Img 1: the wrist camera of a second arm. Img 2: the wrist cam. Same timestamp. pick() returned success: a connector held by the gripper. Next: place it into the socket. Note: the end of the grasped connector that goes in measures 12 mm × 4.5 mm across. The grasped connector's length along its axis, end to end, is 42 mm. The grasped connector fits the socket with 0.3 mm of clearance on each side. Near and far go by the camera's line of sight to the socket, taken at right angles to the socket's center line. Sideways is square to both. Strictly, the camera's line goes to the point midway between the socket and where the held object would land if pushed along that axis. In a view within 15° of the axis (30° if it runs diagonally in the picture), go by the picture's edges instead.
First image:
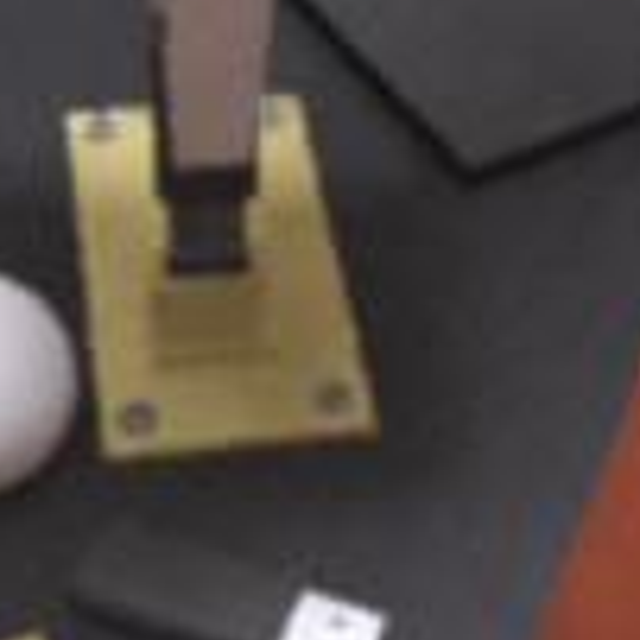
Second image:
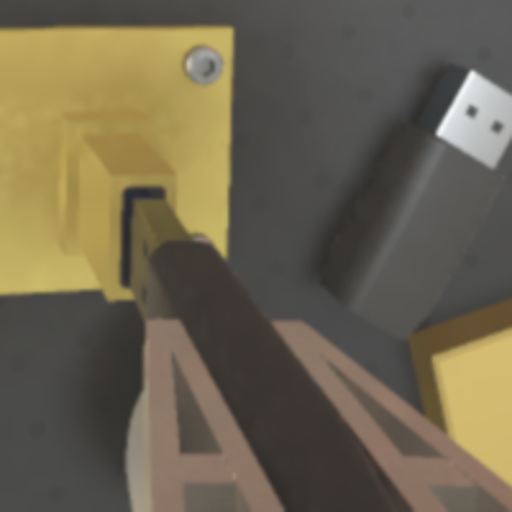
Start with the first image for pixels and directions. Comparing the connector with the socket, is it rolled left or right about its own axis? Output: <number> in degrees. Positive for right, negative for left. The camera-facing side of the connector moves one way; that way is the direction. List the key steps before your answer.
Across its leading end, its midline runs from [168, 257] to [246, 250]
Matched to the socket, that would run from [168, 257] to [246, 250]
So it's rolled about 0°
Final answer: 0

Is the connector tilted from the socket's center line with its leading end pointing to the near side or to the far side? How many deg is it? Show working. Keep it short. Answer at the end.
If it were straight, the connector would be seen about 46° from end-on
It's seen about 51° from end-on
Its back end leans 51 - 46 = 5° to the far side, so its leading end points to the near side
Final answer: 5° to the near side

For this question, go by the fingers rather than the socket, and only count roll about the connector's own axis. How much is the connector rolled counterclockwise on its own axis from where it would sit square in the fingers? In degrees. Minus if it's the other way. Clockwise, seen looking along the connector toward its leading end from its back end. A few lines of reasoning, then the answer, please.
Across its leading end, its midline runs from [168, 257] to [246, 250]
Square in the fingers, that would run from [168, 257] to [246, 250]
So it's rolled about 0°
Final answer: 0
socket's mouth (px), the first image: [207, 262]
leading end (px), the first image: [207, 253]
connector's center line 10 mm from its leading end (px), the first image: [206, 201]
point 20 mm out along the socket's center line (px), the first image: [205, 165]
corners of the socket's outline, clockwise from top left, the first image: [164, 254], [245, 247], [250, 270], [168, 278]
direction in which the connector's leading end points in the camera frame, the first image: [-0.01, 0.77, 0.63]
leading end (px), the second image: [148, 245]
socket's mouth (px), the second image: [142, 236]
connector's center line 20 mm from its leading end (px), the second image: [213, 363]
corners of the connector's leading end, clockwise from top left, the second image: [132, 198], [167, 199], [165, 291], [130, 291]
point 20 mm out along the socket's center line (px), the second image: [222, 351]
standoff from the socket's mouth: 1.9 mm
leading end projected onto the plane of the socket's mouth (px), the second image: [142, 236]
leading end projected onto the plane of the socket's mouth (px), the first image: [207, 262]
